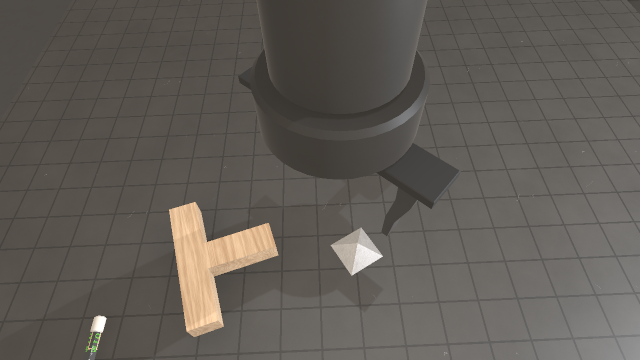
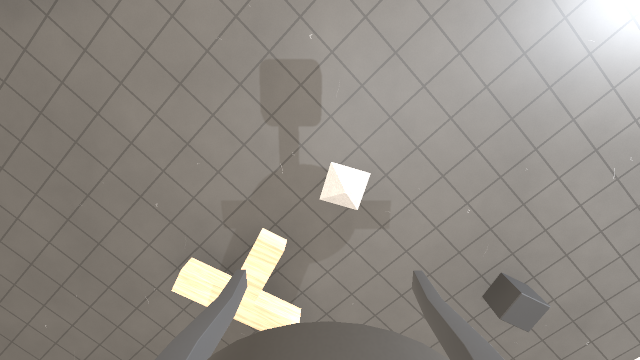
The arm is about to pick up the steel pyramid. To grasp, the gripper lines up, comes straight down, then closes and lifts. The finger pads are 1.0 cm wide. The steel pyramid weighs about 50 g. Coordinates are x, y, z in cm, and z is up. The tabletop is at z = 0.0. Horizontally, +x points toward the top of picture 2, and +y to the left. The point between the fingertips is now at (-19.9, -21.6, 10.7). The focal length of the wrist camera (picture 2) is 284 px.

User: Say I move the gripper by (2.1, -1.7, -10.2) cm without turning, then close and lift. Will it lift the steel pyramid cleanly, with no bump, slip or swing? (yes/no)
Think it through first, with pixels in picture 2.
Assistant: Open fingertips: (299, 182) and (400, 182)
Their height above the table: 0.4 cm
Way in: clear.
The fingers overlap it by 1.1 cm from their tips.
They meet a corner or a slope.
That's too steep for friction to hold.
Answer: no
